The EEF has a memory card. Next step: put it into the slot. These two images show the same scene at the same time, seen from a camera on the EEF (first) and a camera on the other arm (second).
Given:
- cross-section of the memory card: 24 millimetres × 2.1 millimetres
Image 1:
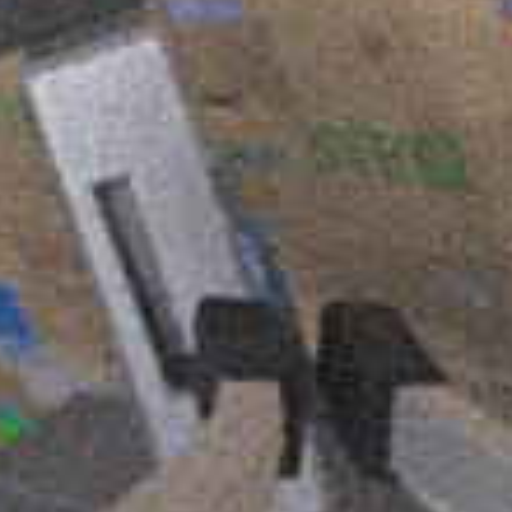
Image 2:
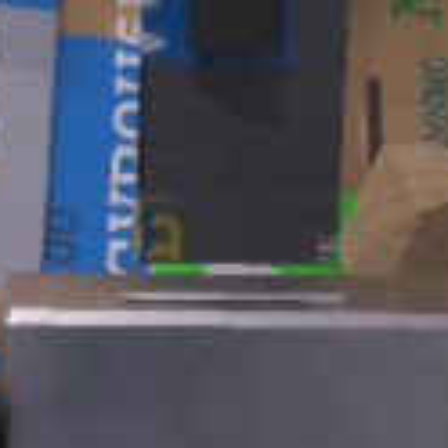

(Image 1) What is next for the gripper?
Tilt the memory card's back end 5° left, pivoting on its leading end. Move the memory card 11 mm left and 1 mm farther from the camera. Then guide it straight in.
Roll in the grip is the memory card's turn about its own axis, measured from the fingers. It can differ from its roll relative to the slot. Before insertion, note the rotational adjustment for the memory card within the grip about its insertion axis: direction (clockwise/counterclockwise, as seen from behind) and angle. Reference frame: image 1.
Clockwise, 21°
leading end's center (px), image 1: [248, 273]
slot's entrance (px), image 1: [147, 288]
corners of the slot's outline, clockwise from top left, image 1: [95, 187], [122, 178], [199, 388], [172, 397]
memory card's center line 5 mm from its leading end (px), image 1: [255, 285]
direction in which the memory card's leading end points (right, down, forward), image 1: [0.00, -0.18, 0.98]
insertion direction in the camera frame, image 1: [0.08, -0.22, 0.97]
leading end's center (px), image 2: [234, 263]
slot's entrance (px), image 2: [237, 299]
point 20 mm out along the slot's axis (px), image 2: [248, 124]
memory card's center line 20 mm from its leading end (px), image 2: [240, 95]
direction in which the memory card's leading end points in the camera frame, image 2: [-0.01, 0.99, 0.16]
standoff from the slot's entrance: 1 mm
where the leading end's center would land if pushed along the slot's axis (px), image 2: [233, 272]
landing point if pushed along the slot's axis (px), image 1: [248, 269]
